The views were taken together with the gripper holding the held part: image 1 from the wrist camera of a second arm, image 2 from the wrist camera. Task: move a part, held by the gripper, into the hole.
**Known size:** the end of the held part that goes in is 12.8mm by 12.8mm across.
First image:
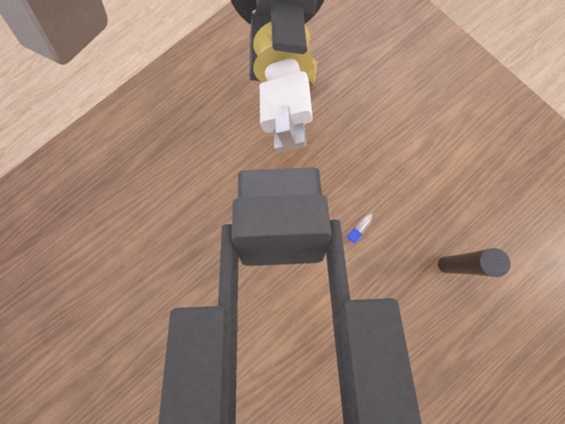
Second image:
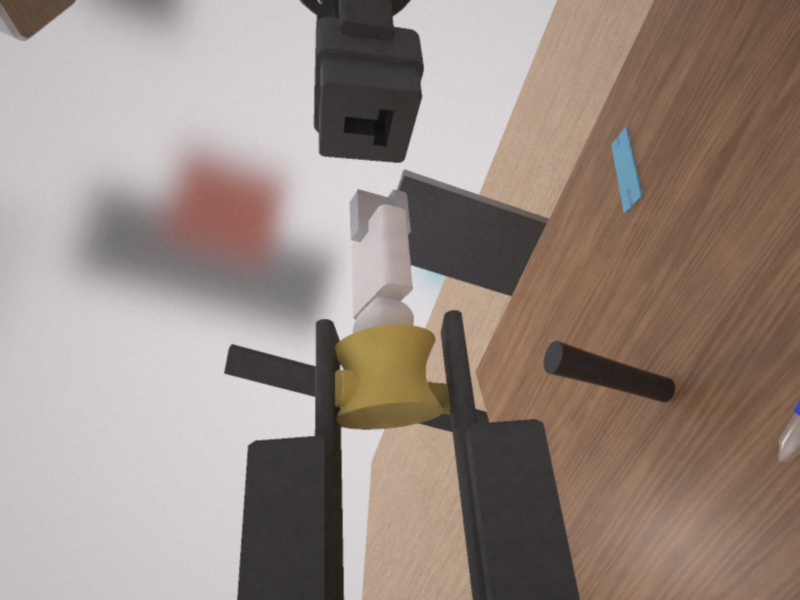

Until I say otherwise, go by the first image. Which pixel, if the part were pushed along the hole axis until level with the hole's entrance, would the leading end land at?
(290, 190)
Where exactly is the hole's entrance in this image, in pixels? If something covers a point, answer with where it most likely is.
(279, 189)
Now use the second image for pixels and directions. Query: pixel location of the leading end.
(374, 200)
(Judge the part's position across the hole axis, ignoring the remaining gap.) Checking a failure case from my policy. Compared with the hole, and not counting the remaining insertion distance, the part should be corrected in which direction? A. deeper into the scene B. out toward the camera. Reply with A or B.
B
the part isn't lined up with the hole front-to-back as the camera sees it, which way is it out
back, away from the camera
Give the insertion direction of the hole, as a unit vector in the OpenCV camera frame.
[-0.07, -0.90, 0.43]
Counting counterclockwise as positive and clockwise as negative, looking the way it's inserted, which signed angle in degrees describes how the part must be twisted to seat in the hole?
16°
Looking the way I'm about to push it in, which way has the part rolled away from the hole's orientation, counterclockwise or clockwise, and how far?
Clockwise, 16°.
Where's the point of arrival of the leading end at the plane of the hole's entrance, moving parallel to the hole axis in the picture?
(371, 138)
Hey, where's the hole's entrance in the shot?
(367, 127)
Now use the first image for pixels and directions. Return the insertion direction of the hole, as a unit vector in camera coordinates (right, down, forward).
[0.04, 0.90, -0.43]
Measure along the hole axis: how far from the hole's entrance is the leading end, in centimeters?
2.29 cm
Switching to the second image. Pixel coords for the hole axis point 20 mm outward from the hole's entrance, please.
(370, 181)
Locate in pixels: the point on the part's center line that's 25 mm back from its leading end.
(379, 280)
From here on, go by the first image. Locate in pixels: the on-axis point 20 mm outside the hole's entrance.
(277, 144)
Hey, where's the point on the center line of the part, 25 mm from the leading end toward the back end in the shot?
(284, 94)
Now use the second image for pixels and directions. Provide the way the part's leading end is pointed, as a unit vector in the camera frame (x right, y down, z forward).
[-0.07, -0.90, 0.43]
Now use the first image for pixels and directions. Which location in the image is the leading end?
(287, 141)
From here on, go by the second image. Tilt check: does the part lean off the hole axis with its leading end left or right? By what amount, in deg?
0°
